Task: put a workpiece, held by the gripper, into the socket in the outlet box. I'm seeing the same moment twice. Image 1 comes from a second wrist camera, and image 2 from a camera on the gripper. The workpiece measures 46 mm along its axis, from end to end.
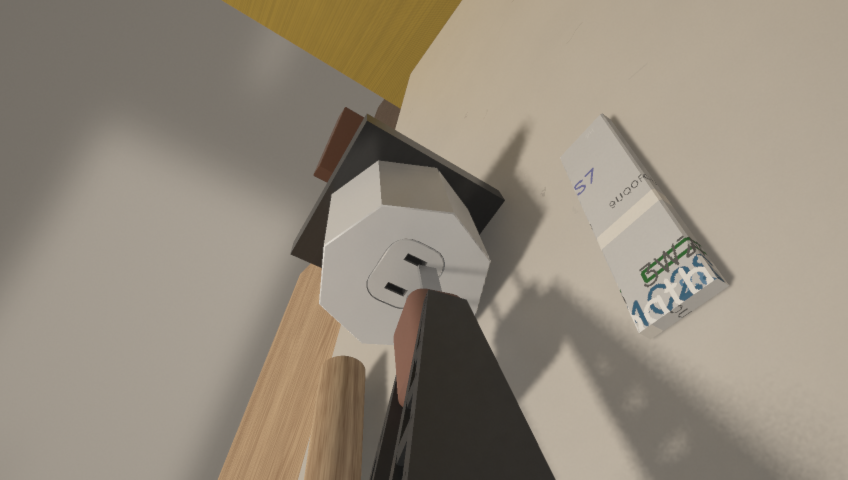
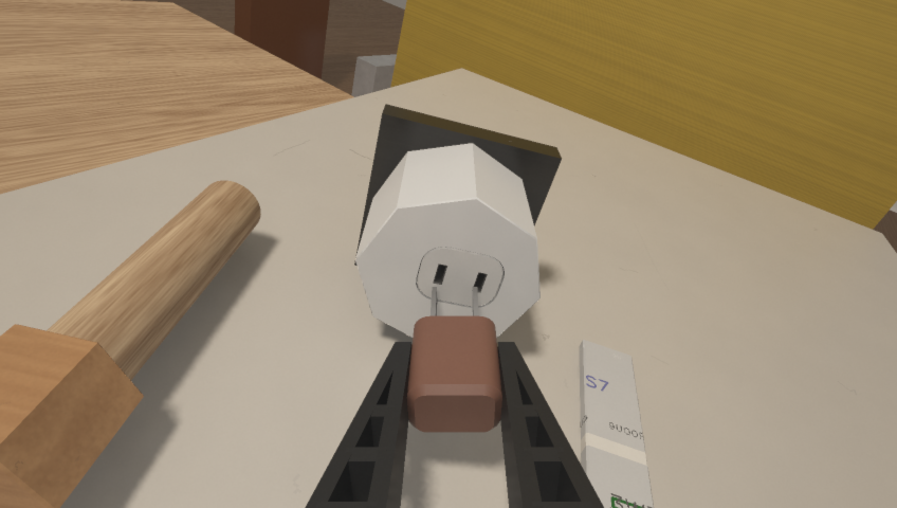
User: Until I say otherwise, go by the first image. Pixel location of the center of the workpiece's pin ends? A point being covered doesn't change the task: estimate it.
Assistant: (420, 283)

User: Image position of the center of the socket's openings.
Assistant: (405, 275)

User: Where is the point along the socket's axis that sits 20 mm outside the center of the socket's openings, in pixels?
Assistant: (410, 312)

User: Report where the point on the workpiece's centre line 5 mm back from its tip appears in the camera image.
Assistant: (422, 291)

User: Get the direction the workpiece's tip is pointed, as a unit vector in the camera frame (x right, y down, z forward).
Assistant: [-0.12, -0.47, 0.87]

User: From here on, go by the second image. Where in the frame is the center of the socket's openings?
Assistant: (459, 278)

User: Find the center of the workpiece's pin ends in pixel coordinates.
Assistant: (454, 293)

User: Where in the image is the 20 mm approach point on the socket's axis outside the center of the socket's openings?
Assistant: (460, 322)

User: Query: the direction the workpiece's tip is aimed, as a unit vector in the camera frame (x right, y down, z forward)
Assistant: [0.00, -0.55, 0.83]

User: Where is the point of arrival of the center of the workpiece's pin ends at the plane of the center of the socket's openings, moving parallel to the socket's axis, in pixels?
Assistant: (454, 293)

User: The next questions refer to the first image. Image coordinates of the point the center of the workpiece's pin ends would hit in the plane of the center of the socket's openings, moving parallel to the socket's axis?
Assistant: (420, 282)

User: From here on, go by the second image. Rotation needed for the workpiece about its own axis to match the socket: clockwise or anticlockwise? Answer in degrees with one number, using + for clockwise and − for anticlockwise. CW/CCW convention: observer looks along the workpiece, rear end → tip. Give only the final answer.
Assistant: 15

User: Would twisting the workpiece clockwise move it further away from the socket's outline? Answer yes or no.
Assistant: No

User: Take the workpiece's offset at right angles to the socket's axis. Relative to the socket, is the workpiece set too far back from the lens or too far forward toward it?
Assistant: Too far back from the lens, 5.8 mm.

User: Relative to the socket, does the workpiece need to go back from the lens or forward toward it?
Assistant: Forward toward the lens, 5.8 mm.
